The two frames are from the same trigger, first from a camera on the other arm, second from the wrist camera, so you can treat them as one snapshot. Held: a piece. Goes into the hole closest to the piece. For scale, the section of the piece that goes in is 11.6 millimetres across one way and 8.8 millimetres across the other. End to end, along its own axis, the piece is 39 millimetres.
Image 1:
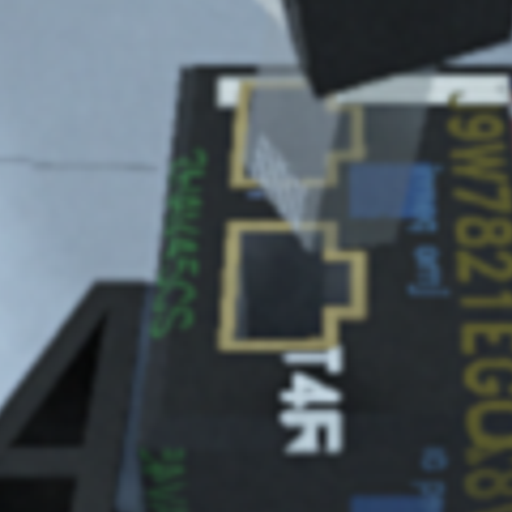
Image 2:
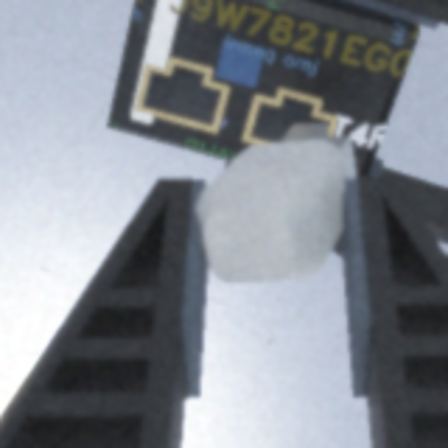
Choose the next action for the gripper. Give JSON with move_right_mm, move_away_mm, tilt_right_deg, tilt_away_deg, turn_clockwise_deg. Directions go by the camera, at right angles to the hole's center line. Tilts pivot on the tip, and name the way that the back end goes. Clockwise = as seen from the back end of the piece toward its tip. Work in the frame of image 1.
{"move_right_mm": -2.8, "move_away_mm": 4.3, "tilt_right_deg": -12, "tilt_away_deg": -11, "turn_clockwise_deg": 25}
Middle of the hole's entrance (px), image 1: (280,284)
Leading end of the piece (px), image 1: (315,203)
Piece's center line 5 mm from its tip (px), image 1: (328,143)
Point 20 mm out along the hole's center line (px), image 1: (271,84)
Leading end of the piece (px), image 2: (315,159)
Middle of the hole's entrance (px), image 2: (290,129)
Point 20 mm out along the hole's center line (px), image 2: (279,193)
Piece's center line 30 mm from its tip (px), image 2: (268,221)
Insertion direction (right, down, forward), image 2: [0.09, -0.47, 0.88]
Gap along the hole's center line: 12.6 mm
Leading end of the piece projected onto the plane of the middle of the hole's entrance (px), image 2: (320,120)
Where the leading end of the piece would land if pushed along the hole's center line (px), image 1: (318,323)
